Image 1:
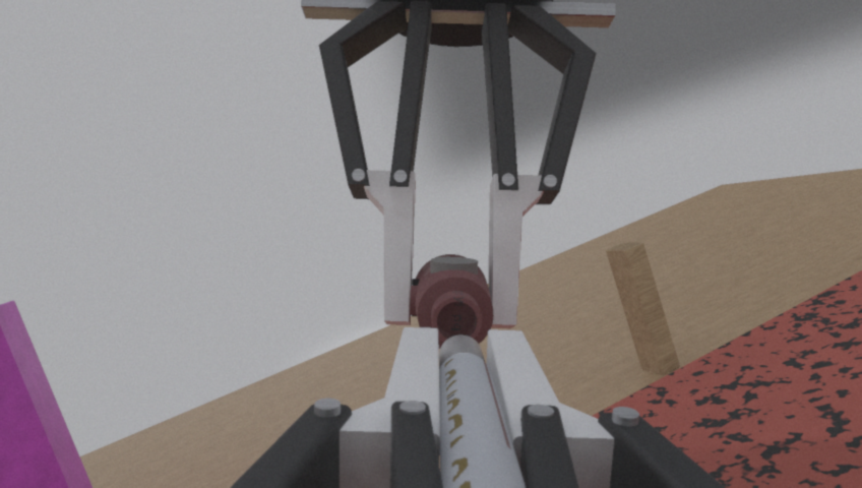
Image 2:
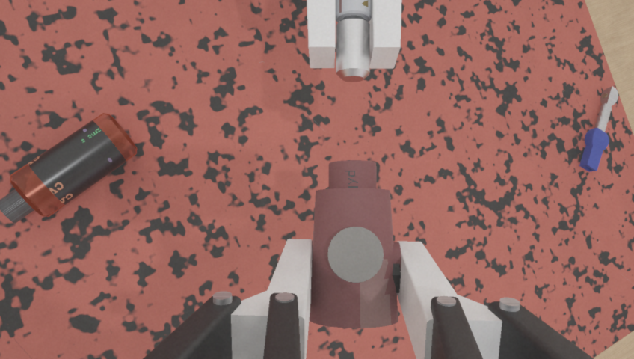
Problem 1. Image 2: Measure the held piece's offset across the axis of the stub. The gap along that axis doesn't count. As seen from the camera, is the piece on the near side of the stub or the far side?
near

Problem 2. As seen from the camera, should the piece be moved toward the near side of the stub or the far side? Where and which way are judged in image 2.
far
